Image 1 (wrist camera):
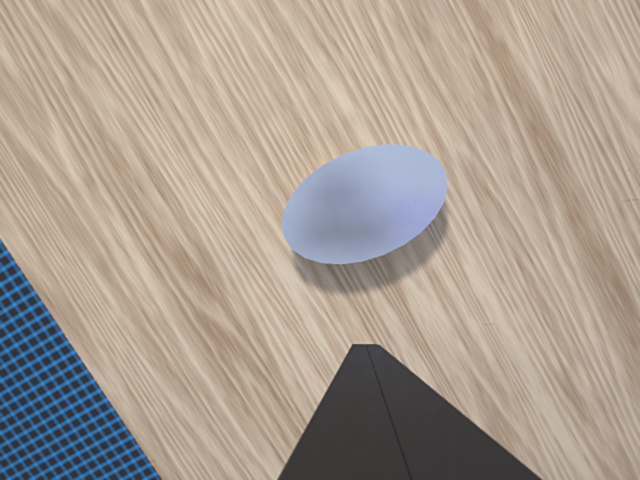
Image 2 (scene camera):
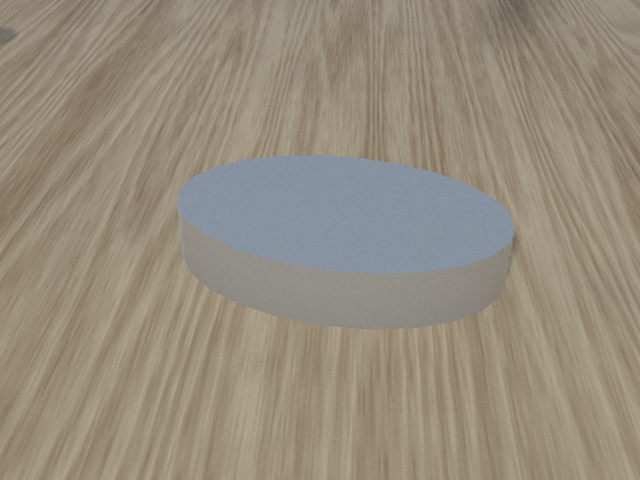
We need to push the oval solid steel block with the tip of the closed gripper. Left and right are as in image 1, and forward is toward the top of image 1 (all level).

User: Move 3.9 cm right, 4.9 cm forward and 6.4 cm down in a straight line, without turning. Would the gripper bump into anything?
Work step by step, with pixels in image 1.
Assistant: Path of the gripper's tip: (365, 352) to (445, 188)
Height above the table: 12.2 cm to 5.7 cm
Nothing is in the way.
Answer: No
